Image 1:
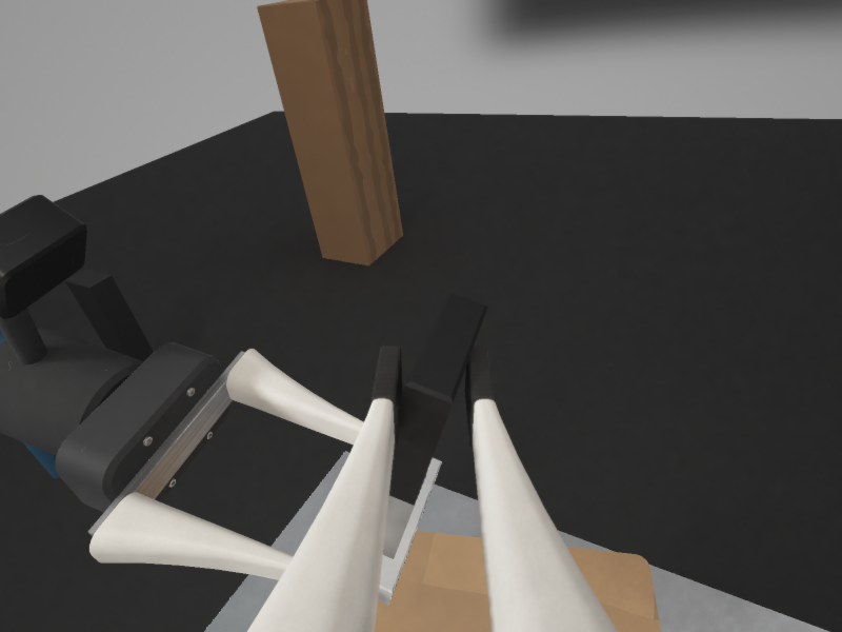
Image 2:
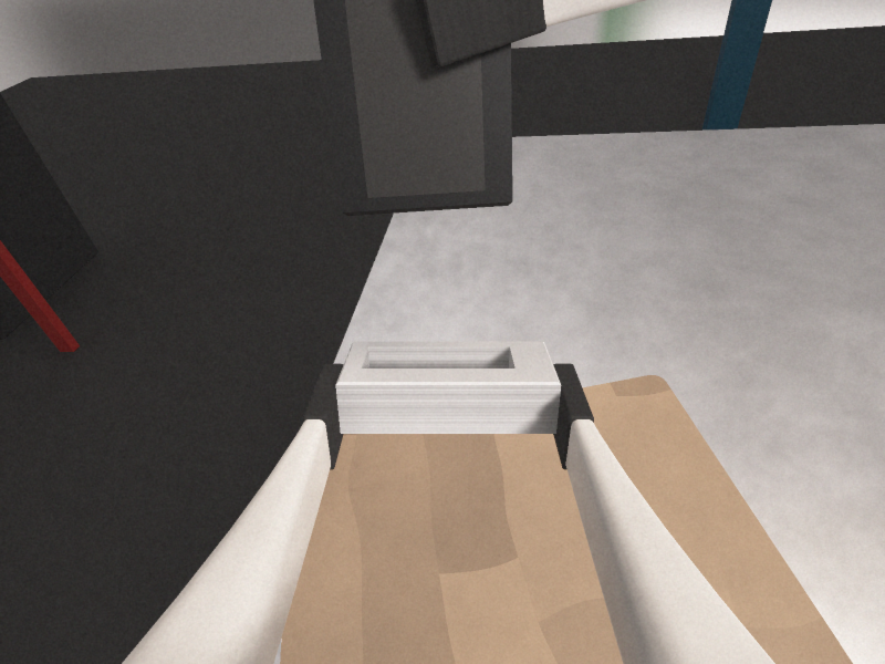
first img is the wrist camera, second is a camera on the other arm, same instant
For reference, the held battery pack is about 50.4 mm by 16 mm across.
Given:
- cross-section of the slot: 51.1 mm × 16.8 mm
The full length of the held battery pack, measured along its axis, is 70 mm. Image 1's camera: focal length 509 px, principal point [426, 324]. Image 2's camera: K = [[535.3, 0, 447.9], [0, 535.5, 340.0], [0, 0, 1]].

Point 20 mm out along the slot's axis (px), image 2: [438, 302]
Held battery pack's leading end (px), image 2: [428, 207]
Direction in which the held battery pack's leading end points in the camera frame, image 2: [0.06, 0.92, 0.39]
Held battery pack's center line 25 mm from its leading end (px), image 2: [421, 120]
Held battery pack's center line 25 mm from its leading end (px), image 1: [426, 415]
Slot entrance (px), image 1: [397, 503]
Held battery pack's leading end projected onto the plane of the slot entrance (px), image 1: [402, 499]
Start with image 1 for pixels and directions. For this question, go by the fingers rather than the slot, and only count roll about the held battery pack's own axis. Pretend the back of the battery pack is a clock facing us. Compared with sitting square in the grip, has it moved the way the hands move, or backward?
It has moved the way the hands move, 17°.
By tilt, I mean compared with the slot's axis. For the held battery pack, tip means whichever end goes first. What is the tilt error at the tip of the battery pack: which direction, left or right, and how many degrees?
Left, 2°
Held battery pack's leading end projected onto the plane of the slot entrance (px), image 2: [430, 355]
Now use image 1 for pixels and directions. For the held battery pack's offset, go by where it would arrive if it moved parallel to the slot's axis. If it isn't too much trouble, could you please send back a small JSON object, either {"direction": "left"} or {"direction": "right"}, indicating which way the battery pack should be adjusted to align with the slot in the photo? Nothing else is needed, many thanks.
{"direction": "left"}
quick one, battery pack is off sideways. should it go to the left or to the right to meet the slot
to the left
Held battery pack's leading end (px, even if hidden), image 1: [415, 449]
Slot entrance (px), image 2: [438, 357]
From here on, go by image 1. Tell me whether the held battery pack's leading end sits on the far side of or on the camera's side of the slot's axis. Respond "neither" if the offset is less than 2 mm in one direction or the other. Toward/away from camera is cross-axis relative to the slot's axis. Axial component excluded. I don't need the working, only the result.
Far side
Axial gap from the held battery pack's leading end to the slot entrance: 51.1 mm
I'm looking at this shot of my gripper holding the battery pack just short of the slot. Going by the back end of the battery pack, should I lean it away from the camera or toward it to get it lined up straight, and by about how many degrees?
Toward the camera, 3°
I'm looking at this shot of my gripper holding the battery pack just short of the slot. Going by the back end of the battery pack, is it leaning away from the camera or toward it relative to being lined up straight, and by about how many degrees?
Away from the camera, 3°
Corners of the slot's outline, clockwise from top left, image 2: [368, 346], [509, 346], [515, 368], [361, 368]
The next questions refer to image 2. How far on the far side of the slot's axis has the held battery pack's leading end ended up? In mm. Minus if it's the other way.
1.5
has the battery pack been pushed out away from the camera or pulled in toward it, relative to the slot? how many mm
pushed out away from the camera, 1.5 mm
